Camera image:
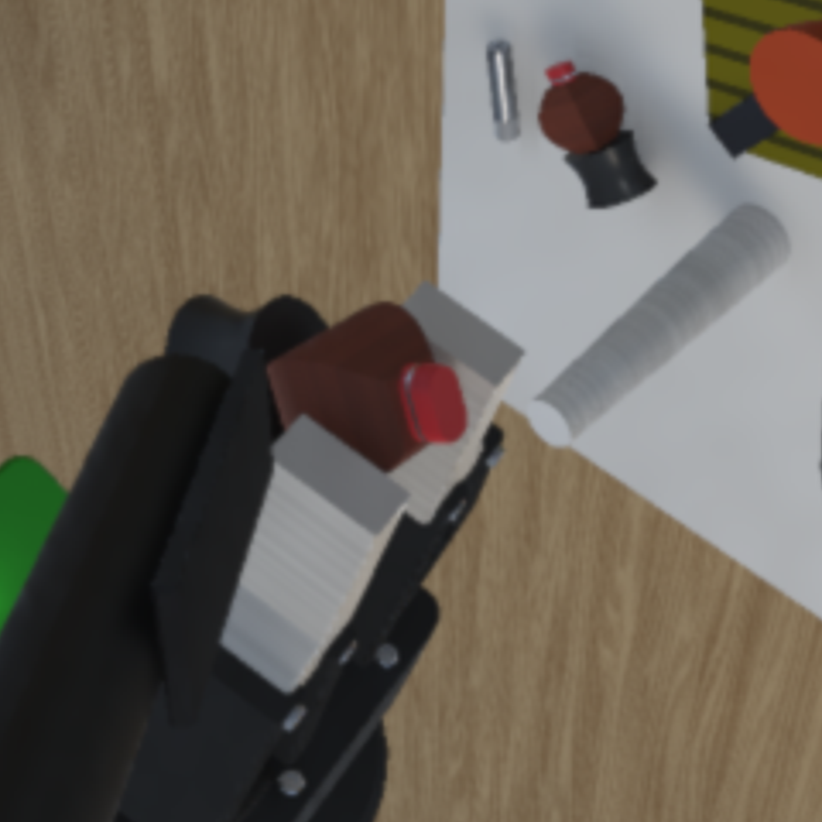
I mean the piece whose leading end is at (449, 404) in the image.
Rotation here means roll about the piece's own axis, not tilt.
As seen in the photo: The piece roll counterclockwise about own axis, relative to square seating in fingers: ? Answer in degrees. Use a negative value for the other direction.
-14
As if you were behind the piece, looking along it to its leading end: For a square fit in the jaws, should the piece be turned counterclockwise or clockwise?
Clockwise
